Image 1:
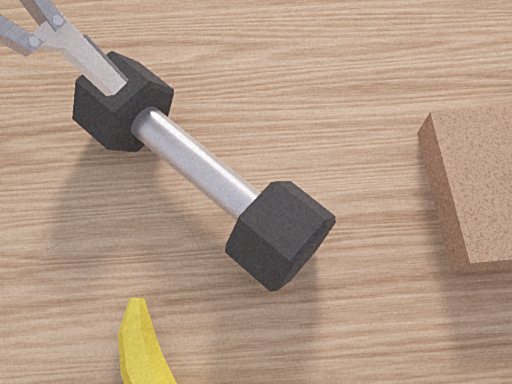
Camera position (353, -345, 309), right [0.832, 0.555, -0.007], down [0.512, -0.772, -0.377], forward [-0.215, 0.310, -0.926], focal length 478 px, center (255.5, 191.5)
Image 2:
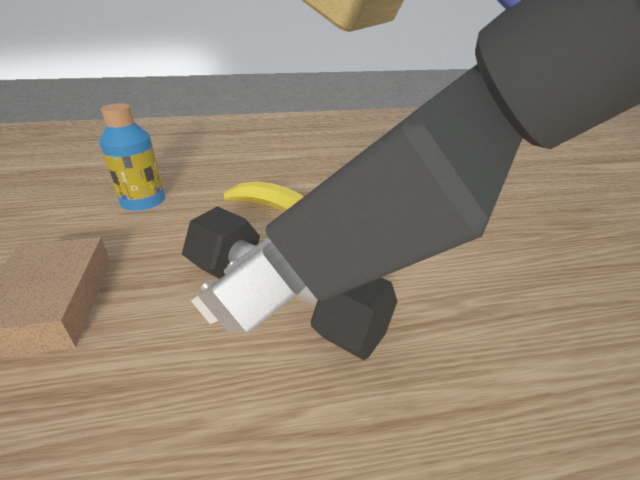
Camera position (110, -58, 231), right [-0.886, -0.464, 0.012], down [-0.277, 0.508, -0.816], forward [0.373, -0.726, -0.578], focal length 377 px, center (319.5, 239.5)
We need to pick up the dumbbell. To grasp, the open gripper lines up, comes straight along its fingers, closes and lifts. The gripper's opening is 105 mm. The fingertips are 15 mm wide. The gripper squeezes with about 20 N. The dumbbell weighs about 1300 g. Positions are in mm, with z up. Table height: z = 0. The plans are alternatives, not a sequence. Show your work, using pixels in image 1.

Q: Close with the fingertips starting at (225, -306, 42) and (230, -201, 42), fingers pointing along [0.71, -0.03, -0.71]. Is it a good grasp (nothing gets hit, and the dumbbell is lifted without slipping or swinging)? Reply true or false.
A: Open fingertips: (117, 201) and (224, 82)
Their height above the table: 42 mm
Way in: clear.
The fingers overlap it by 3 mm from their tips.
They meet a corner or a slope.
That's too steep for friction to hold.
Answer: false

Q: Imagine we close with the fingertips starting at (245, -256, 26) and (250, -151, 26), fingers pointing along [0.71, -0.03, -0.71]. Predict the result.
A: Open fingertips: (195, 165) and (287, 59)
Their height above the table: 26 mm
Way in: a finger hits the dumbbell at (166, 139).
Answer: A finger hits the dumbbell on the way in.

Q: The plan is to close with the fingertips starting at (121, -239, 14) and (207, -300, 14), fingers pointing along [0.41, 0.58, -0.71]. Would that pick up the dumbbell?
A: Open fingertips: (78, 72) and (113, 194)
Their height above the table: 14 mm
Way in: clear.
The fingers overlap it by 18 mm from their tips.
They meet a corner or a slope.
That's too steep for friction to hold.
Answer: No
